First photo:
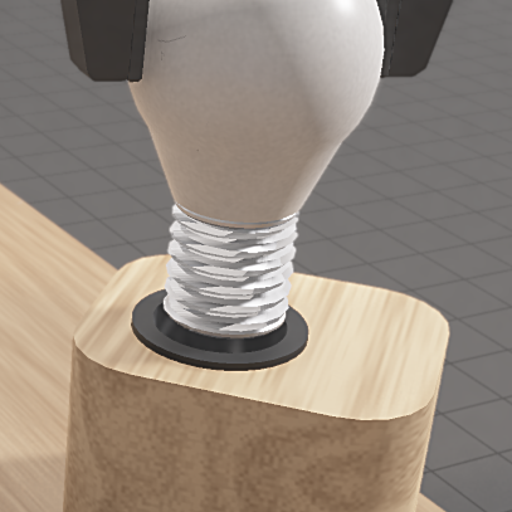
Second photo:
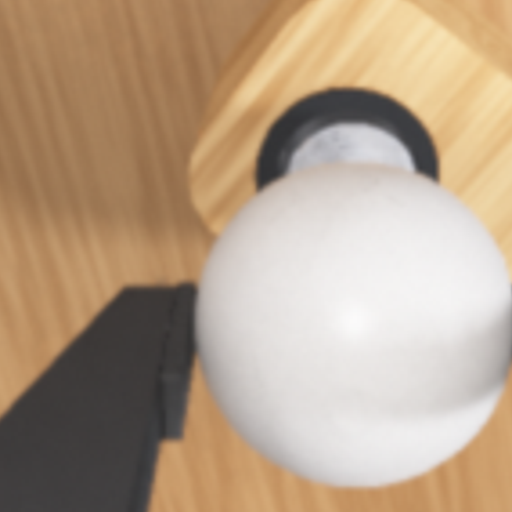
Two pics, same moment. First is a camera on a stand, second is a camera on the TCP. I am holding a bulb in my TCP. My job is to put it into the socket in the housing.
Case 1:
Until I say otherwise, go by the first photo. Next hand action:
It's lined up and straight, so push it straight in.
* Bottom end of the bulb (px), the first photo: (224, 312)
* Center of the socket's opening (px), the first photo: (219, 321)
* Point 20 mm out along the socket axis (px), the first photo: (234, 184)
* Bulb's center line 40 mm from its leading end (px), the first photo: (255, 24)
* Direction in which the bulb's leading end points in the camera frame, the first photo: [-0.03, 0.89, 0.46]
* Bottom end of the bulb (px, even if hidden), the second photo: (351, 182)
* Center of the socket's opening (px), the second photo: (347, 178)
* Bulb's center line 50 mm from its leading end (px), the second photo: (355, 394)
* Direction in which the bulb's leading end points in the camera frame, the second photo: [0.03, -0.39, 0.92]
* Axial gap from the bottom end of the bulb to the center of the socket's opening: 1.3 mm
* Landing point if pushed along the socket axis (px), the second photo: (351, 178)
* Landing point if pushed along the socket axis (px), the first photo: (223, 321)
